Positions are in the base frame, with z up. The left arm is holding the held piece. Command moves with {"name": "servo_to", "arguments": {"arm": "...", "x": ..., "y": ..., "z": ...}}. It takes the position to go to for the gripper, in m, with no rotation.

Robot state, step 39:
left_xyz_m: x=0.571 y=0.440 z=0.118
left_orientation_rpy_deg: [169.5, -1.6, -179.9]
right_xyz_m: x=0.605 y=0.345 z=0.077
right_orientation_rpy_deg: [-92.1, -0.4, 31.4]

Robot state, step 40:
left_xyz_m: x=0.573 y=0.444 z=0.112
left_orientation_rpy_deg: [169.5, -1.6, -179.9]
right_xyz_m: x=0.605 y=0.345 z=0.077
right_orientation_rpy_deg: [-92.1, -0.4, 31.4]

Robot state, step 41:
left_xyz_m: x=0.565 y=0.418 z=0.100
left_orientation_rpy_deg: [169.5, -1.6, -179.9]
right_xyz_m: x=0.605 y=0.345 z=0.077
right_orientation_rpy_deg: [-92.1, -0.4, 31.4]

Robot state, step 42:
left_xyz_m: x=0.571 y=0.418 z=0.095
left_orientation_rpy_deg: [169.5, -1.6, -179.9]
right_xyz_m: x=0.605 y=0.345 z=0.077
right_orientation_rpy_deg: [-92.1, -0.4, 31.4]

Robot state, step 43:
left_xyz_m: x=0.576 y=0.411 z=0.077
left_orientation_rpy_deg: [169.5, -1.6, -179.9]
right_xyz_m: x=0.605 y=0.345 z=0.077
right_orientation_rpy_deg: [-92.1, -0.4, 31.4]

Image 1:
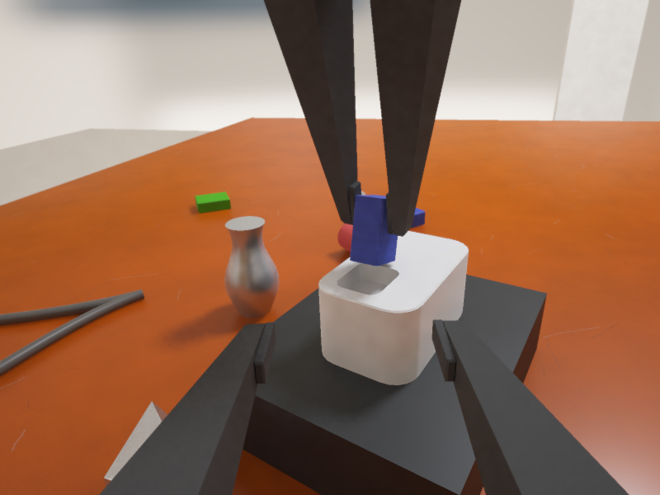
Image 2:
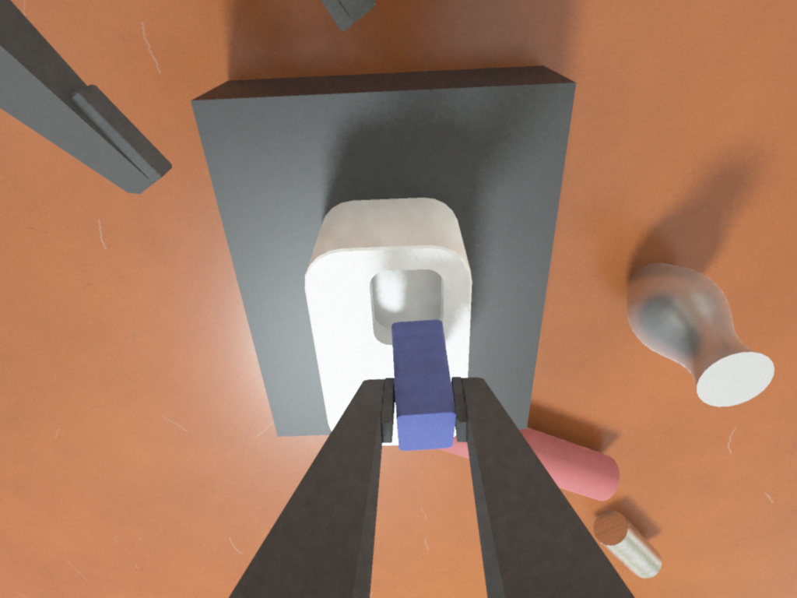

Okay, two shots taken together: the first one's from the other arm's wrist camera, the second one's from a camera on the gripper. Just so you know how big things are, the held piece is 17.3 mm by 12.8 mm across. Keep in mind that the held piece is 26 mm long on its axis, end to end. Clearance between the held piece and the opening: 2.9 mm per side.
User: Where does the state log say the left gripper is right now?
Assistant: x=0.576 y=0.411 z=0.077
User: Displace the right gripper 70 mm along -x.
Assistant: {"name": "servo_to", "arguments": {"arm": "right", "x": 0.535, "y": 0.345, "z": 0.077}}
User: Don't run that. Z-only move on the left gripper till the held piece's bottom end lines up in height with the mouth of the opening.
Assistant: {"name": "servo_to", "arguments": {"arm": "left", "x": 0.576, "y": 0.411, "z": 0.073}}
